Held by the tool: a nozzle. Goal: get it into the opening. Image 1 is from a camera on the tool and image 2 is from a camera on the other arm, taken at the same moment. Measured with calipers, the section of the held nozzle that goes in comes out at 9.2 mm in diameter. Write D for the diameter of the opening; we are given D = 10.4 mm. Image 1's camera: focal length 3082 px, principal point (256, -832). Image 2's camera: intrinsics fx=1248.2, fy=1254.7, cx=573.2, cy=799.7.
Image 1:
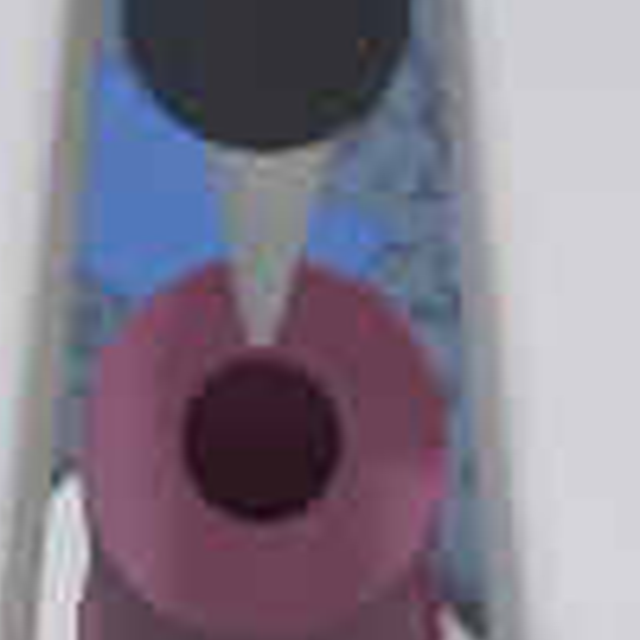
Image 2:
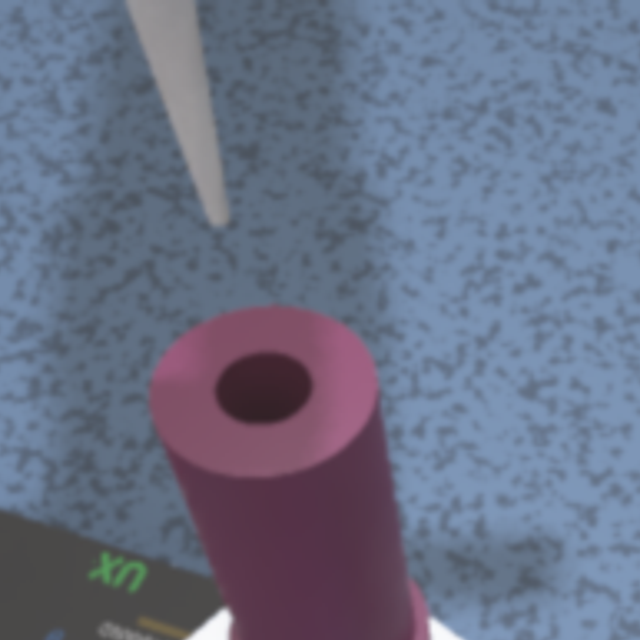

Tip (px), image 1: (260, 329)
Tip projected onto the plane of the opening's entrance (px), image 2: (264, 387)
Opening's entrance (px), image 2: (263, 387)
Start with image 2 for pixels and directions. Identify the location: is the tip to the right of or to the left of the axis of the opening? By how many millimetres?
0.1 mm right
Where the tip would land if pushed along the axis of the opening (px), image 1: (259, 440)
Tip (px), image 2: (219, 218)
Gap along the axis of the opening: 20.9 mm
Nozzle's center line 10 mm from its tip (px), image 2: (191, 116)
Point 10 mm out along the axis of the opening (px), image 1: (261, 389)
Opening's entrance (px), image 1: (261, 439)
